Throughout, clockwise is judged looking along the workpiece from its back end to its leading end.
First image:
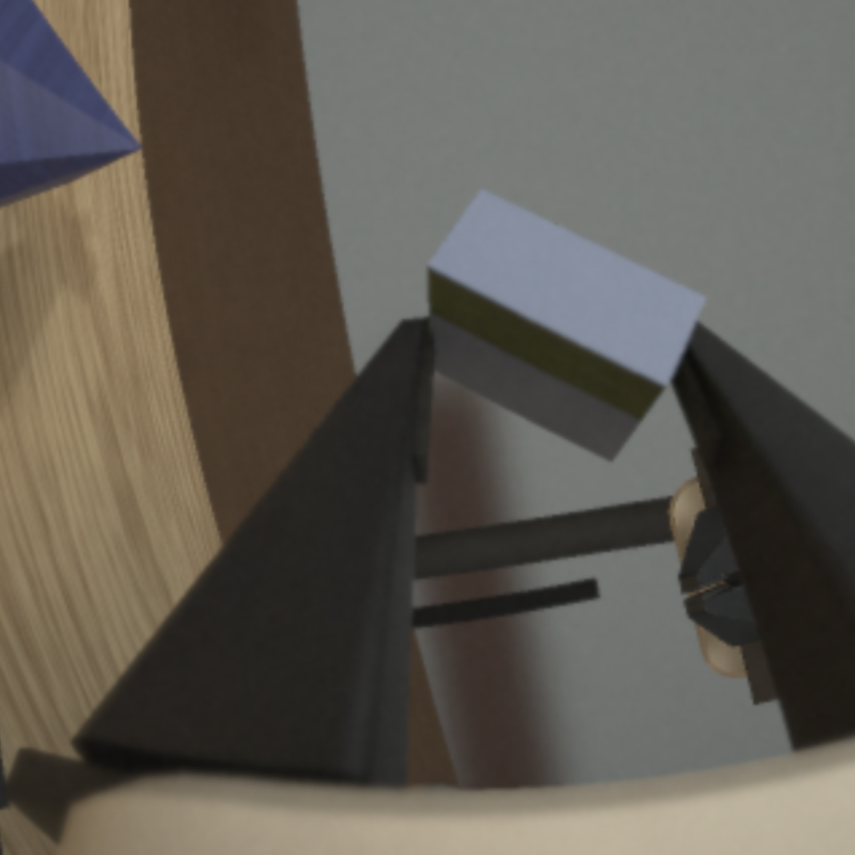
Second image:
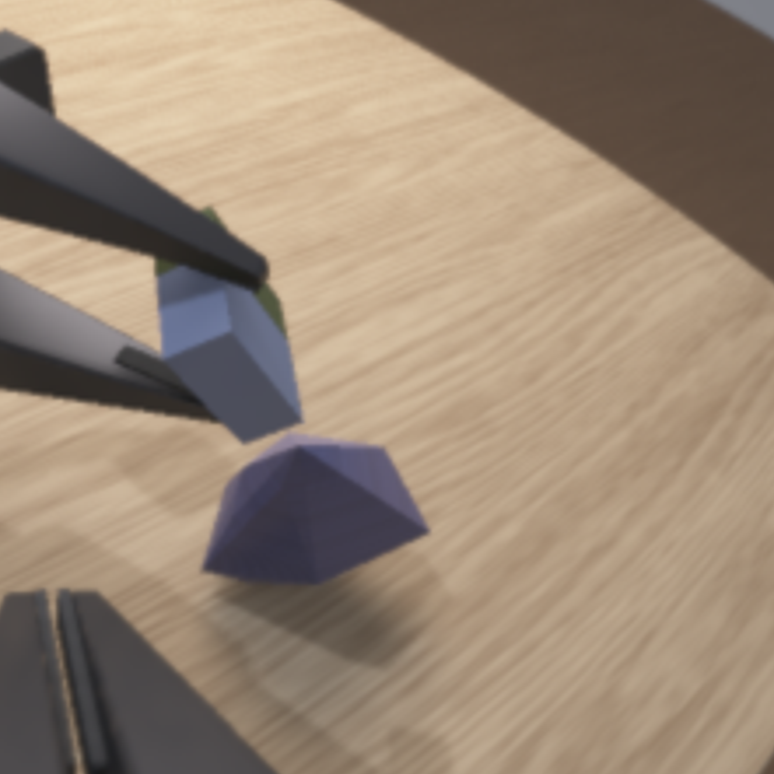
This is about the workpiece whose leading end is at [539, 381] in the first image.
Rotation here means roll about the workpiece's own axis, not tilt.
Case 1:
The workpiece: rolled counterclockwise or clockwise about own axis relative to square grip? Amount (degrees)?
Clockwise, 30°
